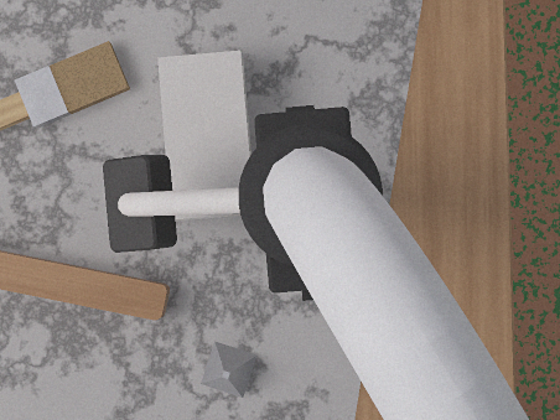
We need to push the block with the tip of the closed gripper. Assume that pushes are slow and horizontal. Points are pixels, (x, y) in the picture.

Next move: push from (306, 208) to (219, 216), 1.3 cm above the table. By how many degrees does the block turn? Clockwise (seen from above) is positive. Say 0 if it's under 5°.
23
